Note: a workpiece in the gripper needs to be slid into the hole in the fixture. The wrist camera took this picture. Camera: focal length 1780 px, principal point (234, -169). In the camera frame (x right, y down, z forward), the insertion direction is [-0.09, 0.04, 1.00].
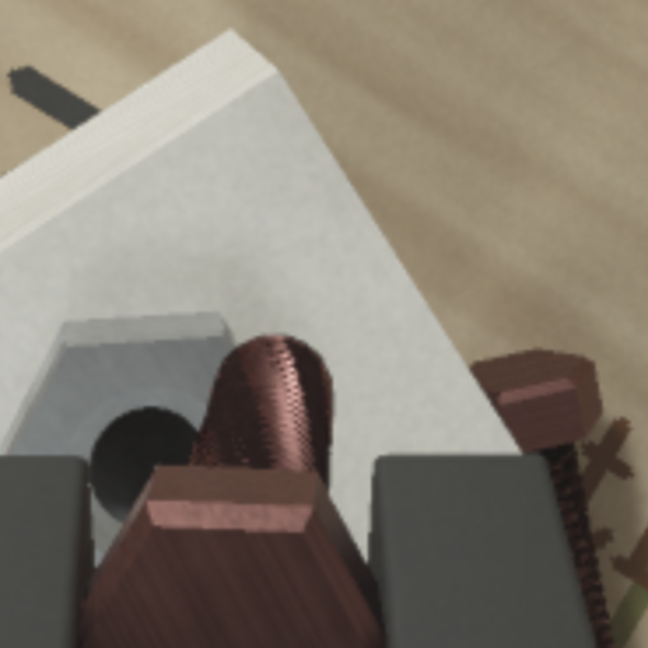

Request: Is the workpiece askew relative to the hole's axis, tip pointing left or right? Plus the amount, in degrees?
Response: 9° right
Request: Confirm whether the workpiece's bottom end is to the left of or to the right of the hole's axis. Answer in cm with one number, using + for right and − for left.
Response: 0.93
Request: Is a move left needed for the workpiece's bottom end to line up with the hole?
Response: Yes
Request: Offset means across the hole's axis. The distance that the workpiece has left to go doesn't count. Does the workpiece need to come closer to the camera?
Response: No.
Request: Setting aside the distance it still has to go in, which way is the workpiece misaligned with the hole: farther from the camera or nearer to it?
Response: Nearer
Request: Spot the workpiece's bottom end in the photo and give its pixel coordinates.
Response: (274, 393)
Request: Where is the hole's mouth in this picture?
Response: (150, 476)
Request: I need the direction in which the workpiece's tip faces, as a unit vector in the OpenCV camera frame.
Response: [0.07, 0.03, 1.00]
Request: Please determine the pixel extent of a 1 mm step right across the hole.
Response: 14.6
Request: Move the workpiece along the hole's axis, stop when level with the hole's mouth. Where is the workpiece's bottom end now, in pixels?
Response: (260, 356)
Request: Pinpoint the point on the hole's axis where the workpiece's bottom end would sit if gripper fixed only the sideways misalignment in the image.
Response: (155, 523)
